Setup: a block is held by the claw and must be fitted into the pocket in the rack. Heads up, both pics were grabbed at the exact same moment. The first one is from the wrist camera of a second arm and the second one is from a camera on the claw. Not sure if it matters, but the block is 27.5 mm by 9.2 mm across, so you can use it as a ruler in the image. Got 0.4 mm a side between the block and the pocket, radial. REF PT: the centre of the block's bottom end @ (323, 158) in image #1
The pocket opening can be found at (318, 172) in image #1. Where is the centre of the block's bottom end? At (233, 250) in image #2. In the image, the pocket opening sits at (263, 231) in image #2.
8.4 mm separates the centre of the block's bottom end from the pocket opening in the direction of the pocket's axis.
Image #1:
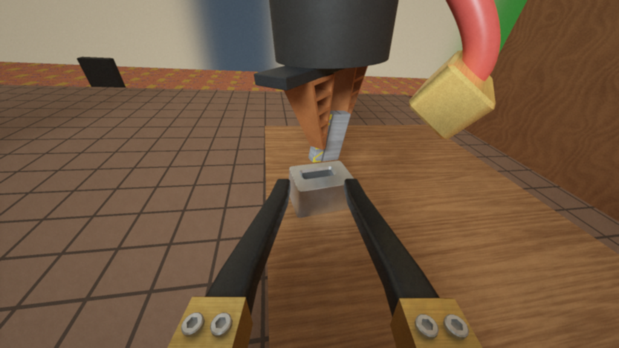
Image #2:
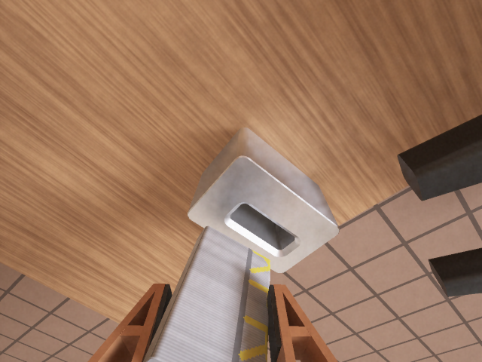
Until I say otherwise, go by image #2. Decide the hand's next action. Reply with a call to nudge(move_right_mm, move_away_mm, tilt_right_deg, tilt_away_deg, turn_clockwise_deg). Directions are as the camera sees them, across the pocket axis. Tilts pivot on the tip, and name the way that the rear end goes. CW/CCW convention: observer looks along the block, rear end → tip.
nudge(11.2, -1.6, 6, 3, 9)
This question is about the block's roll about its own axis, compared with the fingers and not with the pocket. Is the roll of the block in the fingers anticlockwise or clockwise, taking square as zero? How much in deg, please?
Clockwise, 29 degrees
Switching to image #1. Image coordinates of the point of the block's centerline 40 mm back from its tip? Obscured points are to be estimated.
(333, 114)
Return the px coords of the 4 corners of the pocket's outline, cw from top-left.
(301, 171), (330, 167), (334, 173), (304, 178)
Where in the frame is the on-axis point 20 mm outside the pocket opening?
(320, 152)
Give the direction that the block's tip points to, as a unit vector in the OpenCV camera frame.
[-0.17, 0.82, 0.54]
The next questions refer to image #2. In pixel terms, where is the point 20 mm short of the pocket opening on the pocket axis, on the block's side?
(266, 274)
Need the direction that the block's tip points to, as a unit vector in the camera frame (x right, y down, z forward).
[0.14, -0.45, 0.88]
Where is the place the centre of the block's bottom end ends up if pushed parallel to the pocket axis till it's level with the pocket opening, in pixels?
(235, 234)
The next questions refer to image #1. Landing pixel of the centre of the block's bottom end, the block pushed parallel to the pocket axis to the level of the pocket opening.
(322, 166)
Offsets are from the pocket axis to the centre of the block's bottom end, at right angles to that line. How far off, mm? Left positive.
-3.4 mm
